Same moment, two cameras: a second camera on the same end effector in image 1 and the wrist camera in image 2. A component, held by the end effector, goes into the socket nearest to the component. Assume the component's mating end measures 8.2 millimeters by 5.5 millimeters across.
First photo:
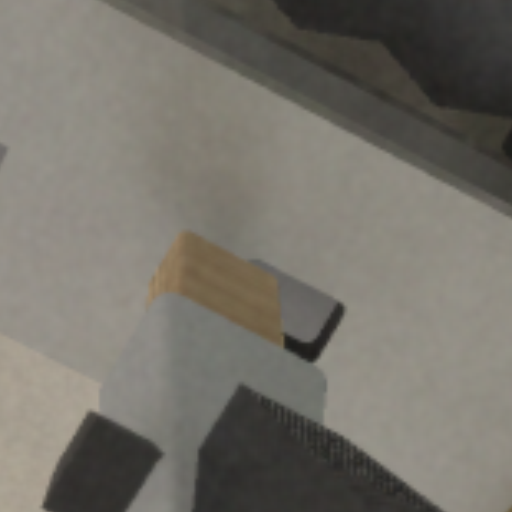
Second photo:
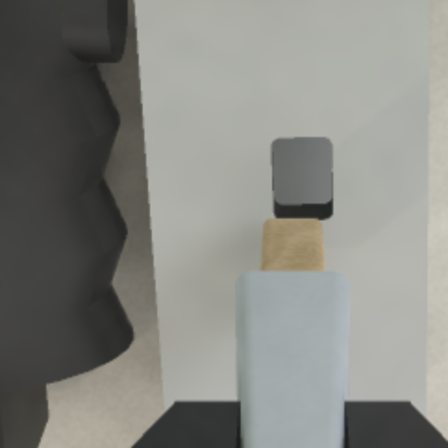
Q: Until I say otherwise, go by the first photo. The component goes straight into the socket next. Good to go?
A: Not yet. Tilt the component's rear end 2 degrees to the left, pivoting on its tip. Shift the component 5.1 mm to the right and 3.8 mm away from the viewer. Then guide it straight in.
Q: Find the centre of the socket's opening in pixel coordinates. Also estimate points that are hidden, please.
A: (281, 312)
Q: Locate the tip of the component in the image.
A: (213, 282)
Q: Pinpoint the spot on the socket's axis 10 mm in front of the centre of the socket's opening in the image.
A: (283, 371)
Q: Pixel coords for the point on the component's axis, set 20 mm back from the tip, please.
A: (212, 422)
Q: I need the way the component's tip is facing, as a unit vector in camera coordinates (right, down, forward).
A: [0.00, -0.26, 0.96]
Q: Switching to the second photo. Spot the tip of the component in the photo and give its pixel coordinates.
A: (292, 258)
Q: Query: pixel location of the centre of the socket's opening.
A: (302, 179)
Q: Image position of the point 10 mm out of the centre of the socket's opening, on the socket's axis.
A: (302, 224)
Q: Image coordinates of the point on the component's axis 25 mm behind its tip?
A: (292, 403)
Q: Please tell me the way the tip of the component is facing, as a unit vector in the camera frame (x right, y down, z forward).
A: [0.00, -0.26, 0.96]
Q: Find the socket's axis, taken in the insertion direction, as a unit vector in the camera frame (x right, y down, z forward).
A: [0.01, -0.31, 0.95]
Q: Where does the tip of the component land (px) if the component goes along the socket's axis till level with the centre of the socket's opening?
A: (292, 239)
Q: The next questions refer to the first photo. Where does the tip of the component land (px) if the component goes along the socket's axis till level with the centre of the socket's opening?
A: (215, 262)
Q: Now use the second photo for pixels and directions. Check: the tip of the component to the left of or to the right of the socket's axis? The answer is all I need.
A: Left
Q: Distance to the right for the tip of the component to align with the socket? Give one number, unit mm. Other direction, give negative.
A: 0.9
